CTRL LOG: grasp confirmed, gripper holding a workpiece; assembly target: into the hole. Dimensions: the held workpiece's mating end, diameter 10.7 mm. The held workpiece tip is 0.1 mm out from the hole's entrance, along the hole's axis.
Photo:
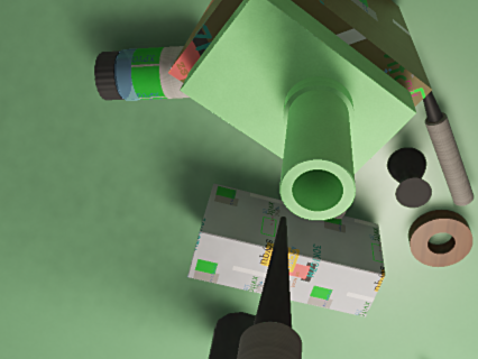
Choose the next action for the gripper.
Shift the workpiece 10.5 mm right and 11.9 mm towards the camera. Then slide it straight in.
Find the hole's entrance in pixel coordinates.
(317, 190)
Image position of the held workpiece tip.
(283, 218)
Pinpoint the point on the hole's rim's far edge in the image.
(316, 211)
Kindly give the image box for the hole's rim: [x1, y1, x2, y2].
[291, 169, 343, 211]
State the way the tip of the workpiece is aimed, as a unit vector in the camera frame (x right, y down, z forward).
[0.01, -0.46, 0.89]
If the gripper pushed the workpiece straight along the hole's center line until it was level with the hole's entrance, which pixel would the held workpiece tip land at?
(283, 218)
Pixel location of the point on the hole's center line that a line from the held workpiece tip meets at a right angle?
(317, 191)
